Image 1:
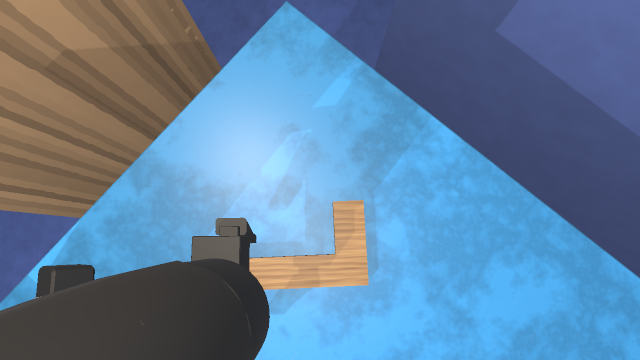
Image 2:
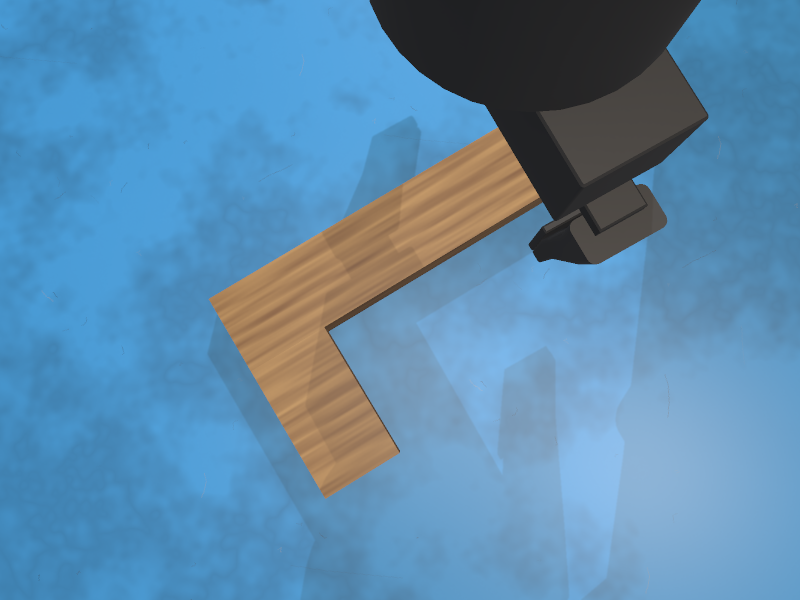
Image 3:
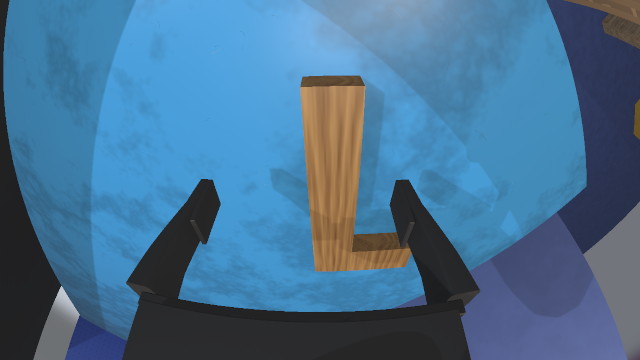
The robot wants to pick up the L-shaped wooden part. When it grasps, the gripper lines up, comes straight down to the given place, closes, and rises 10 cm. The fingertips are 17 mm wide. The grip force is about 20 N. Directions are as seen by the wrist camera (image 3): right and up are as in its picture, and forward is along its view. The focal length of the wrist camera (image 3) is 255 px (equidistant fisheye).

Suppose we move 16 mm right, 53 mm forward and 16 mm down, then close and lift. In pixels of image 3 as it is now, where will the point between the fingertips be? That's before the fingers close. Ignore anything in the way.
[331, 212]

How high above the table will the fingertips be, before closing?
6 mm

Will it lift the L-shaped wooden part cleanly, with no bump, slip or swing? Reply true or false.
true

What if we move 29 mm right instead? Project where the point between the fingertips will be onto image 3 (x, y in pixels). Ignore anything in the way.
[362, 192]
